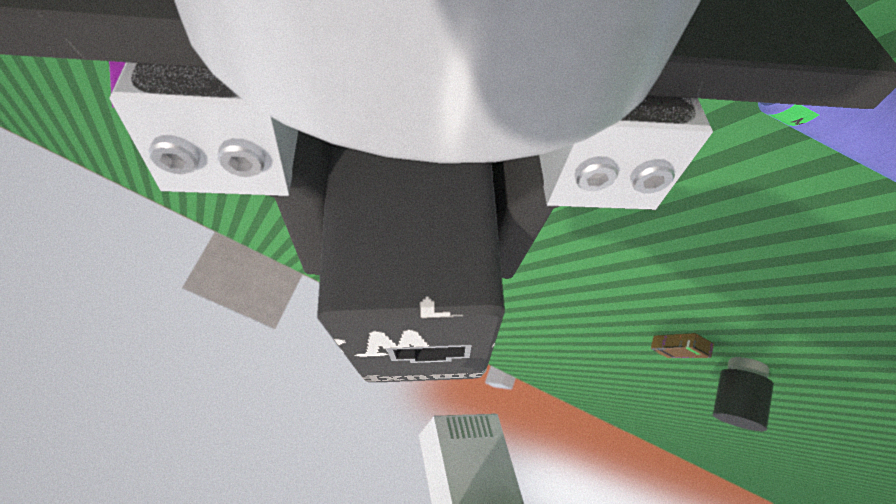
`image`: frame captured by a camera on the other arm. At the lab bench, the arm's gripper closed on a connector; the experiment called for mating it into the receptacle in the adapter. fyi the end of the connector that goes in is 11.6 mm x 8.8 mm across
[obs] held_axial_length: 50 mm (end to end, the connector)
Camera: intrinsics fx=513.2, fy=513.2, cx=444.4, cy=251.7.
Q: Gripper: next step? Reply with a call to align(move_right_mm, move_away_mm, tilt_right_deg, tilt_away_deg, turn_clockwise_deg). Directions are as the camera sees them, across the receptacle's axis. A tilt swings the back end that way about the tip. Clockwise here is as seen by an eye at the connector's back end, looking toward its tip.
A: align(-4.4, 0.3, -10, 16, -25)
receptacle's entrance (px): (429, 353)
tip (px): (458, 423)
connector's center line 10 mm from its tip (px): (473, 485)
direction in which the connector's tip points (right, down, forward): [-0.21, -0.74, 0.64]
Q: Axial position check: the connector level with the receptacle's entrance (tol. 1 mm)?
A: no
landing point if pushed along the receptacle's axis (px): (454, 351)
